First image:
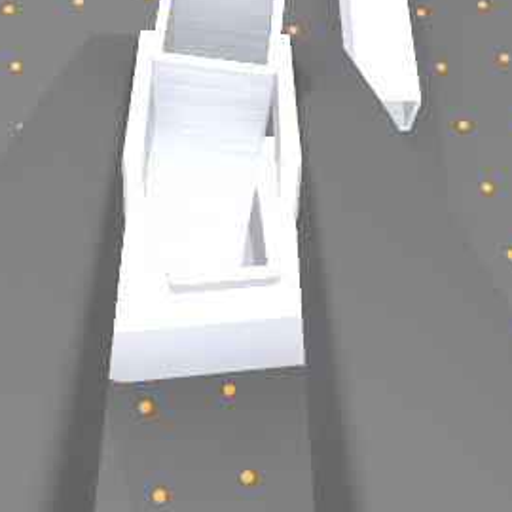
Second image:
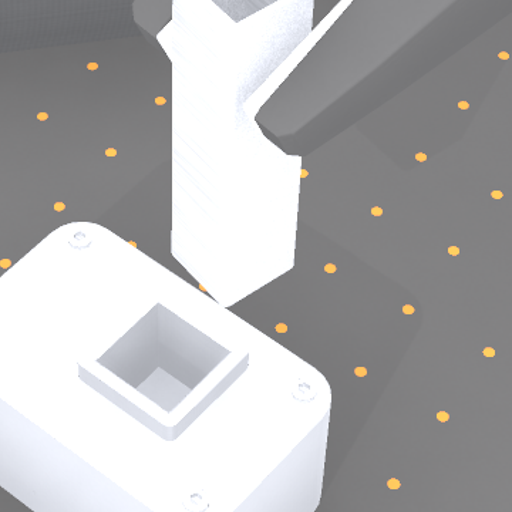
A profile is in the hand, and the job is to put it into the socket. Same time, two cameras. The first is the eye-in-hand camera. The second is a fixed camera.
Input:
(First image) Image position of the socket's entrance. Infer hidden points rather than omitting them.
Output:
(221, 228)
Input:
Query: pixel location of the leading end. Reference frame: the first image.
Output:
(200, 235)
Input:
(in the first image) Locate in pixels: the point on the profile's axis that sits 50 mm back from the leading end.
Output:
(214, 76)
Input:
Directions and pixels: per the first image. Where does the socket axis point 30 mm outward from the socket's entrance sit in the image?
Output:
(230, 153)
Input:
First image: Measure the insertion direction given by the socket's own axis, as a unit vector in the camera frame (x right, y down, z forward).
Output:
[-0.10, 0.55, 0.83]
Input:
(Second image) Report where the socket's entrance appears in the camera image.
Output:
(163, 354)
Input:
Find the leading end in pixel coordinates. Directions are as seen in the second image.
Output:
(232, 258)
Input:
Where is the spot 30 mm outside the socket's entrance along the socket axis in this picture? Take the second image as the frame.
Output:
(163, 245)
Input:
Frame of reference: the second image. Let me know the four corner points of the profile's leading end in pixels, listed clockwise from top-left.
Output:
(168, 251), (239, 209), (296, 265), (224, 309)
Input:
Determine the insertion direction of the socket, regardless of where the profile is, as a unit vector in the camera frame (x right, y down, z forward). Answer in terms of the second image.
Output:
[0.00, 0.66, 0.75]
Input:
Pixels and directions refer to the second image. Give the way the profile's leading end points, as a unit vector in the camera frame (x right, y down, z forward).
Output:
[0.00, 0.66, 0.75]
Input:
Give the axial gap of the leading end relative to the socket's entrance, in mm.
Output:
21 mm
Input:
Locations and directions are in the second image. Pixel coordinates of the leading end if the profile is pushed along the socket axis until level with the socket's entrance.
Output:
(229, 334)
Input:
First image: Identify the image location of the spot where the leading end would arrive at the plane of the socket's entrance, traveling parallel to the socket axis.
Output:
(195, 282)
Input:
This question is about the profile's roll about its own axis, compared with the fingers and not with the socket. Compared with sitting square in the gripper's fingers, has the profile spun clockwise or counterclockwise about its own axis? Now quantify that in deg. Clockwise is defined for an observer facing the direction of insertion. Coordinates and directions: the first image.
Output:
Clockwise, 5.8 degrees
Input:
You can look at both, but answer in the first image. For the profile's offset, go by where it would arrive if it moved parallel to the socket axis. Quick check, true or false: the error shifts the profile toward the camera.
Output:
True
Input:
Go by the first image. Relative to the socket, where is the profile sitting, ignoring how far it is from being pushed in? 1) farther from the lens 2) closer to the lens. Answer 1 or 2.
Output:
2
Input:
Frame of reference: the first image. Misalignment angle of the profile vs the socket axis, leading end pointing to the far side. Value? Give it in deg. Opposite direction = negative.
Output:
0.2
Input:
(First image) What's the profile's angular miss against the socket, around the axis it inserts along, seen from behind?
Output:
12.6 degrees clockwise
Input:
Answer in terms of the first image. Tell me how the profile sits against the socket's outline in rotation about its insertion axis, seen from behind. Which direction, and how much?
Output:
Clockwise, 12.6 degrees
